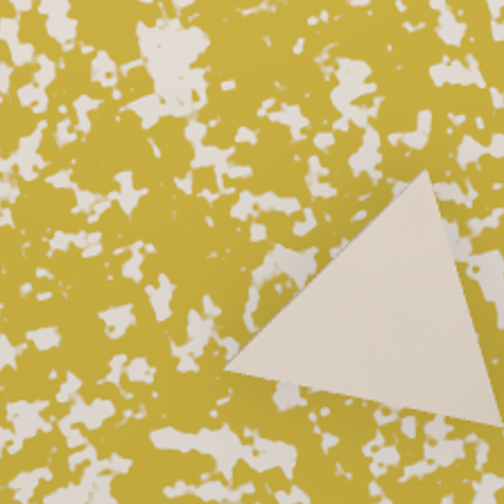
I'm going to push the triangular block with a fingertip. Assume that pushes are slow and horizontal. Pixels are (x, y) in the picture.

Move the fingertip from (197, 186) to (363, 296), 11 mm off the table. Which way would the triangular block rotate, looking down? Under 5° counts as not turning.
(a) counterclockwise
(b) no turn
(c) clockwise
b
